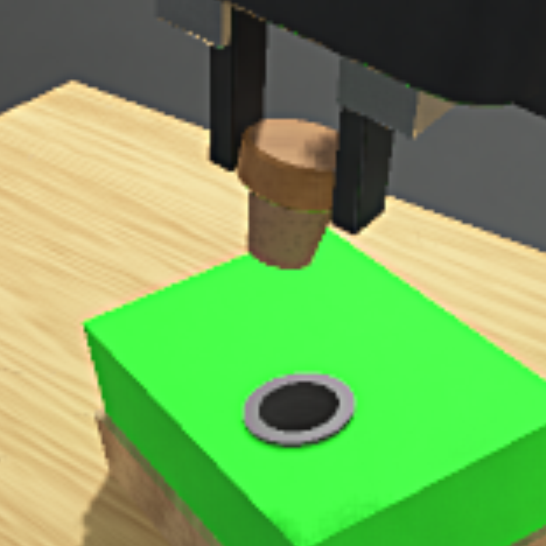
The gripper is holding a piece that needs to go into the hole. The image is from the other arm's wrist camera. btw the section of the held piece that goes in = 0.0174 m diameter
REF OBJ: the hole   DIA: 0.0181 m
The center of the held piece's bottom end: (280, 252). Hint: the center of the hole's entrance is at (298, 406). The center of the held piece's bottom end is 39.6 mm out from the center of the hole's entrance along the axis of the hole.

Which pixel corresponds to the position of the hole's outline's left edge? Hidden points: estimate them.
(258, 412)
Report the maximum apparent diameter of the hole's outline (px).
81
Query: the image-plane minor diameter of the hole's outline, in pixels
49
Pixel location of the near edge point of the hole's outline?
(302, 431)
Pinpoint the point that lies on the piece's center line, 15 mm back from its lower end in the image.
(295, 187)
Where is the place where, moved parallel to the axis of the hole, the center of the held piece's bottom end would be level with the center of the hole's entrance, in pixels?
(302, 404)
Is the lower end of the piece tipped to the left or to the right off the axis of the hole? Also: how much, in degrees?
19 degrees left
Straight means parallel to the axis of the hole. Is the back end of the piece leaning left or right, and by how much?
Right, 19°
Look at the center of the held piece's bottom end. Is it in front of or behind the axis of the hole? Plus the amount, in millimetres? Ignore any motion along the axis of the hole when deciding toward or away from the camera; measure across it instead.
0 mm
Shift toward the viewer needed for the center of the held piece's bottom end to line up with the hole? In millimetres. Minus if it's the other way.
0
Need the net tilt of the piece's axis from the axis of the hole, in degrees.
19
